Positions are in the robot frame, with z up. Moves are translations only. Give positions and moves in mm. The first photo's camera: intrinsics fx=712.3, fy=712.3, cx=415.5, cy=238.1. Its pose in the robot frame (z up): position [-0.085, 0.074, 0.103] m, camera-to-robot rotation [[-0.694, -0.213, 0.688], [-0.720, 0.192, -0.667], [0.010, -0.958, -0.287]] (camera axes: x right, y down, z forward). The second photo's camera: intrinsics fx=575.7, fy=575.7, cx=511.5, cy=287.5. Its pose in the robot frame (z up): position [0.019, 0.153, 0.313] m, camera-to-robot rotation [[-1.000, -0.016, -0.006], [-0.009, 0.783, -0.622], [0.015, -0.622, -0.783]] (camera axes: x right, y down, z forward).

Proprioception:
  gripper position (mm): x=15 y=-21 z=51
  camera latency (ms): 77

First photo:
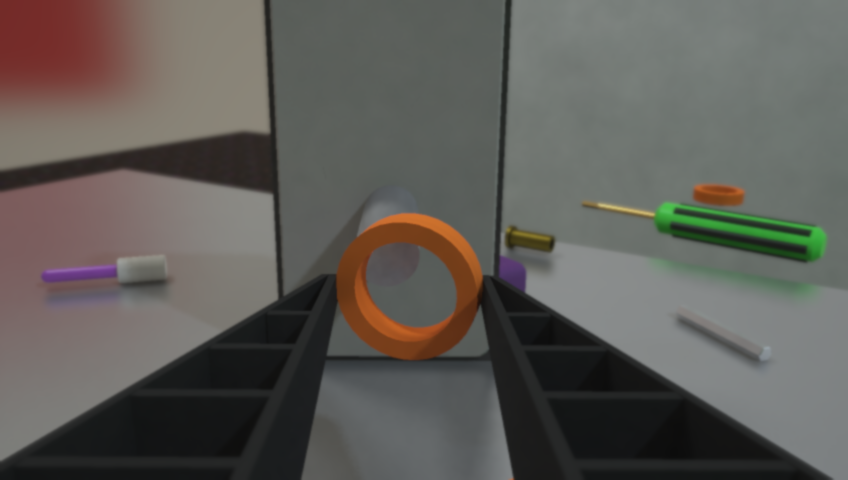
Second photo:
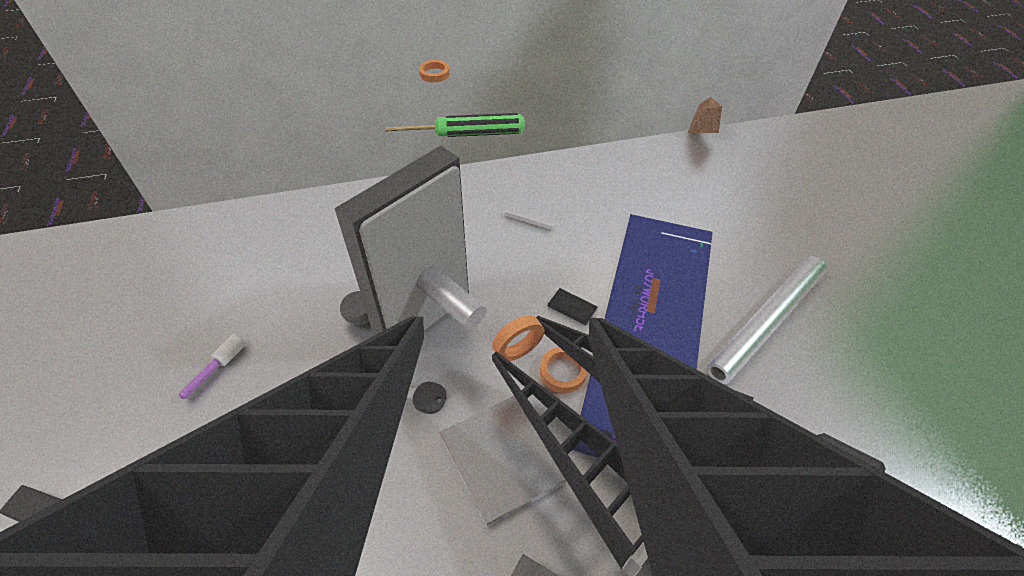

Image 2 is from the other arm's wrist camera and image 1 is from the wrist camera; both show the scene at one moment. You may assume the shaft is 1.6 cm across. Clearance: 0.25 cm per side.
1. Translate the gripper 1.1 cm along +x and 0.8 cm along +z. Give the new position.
x=26 y=-21 z=59
